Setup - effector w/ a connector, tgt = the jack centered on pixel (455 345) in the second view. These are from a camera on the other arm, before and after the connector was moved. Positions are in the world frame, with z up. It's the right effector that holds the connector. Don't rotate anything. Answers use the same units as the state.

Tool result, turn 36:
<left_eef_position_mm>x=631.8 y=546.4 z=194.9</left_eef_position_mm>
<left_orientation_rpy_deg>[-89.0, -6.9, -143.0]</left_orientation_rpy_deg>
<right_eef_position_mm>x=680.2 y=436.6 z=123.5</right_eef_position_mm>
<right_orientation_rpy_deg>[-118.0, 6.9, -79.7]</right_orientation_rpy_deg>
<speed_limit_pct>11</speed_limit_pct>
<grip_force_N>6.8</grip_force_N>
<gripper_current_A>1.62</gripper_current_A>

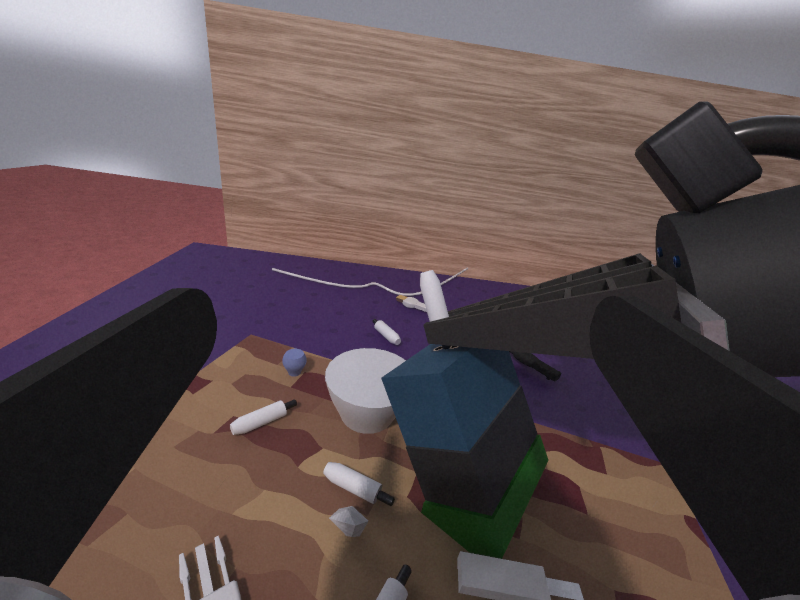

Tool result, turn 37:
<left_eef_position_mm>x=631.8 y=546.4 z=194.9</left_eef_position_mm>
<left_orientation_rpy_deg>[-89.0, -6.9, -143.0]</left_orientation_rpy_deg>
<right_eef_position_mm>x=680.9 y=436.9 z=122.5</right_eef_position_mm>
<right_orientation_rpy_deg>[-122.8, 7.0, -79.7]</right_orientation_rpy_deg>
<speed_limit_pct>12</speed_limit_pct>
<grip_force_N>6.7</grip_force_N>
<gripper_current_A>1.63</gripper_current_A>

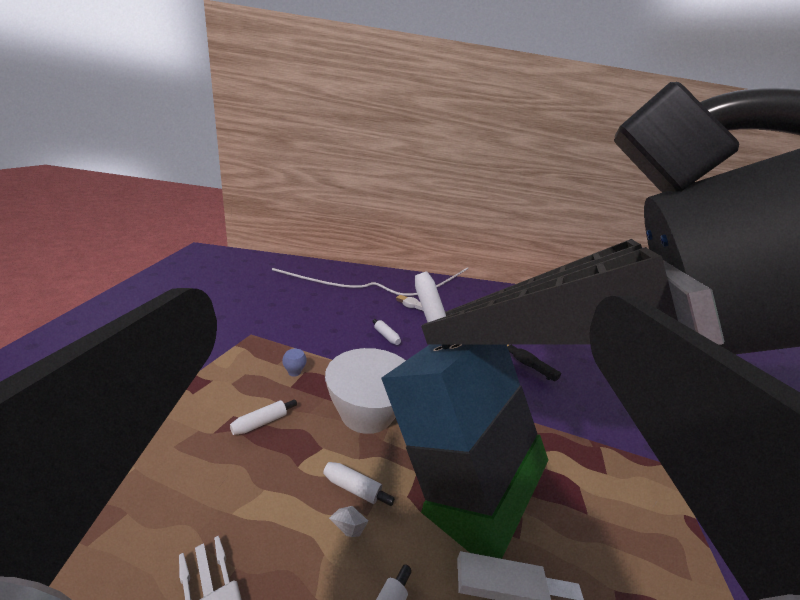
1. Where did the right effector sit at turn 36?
x=680.2 y=436.6 z=123.5

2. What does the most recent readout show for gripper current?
1.63 A

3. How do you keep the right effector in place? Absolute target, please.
x=680.9 y=436.9 z=122.5
